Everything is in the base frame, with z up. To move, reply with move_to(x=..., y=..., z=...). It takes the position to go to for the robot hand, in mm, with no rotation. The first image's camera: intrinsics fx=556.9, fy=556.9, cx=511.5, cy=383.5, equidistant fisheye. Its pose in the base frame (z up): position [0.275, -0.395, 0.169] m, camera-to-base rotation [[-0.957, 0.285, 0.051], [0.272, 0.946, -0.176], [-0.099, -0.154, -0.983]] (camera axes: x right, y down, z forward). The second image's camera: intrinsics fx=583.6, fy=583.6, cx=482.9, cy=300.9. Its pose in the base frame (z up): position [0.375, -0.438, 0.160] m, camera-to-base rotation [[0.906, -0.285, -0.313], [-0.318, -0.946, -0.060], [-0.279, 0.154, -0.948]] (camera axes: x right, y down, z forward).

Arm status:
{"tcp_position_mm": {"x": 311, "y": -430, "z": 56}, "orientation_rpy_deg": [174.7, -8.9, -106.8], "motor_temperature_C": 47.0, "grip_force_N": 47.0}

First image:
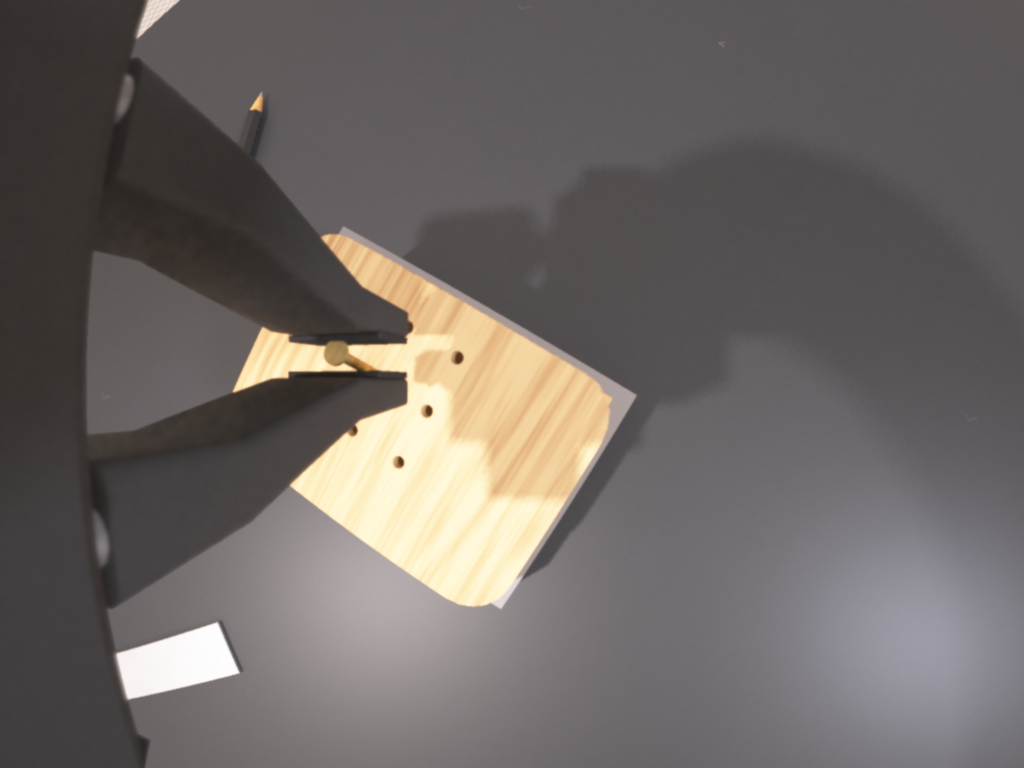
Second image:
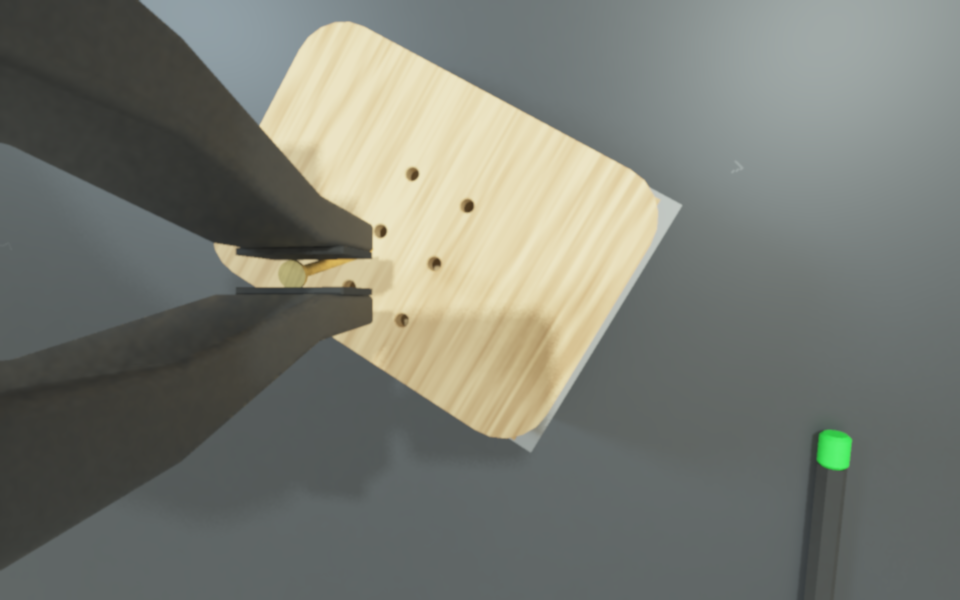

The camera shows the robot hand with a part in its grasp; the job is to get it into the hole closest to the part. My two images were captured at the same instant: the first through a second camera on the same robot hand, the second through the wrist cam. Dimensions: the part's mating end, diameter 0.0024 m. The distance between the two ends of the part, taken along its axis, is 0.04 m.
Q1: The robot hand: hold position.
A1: move_to(x=311, y=-430, z=56)
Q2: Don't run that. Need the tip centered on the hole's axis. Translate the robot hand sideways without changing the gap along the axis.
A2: move_to(x=311, y=-424, z=55)
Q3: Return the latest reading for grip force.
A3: 47.0 N
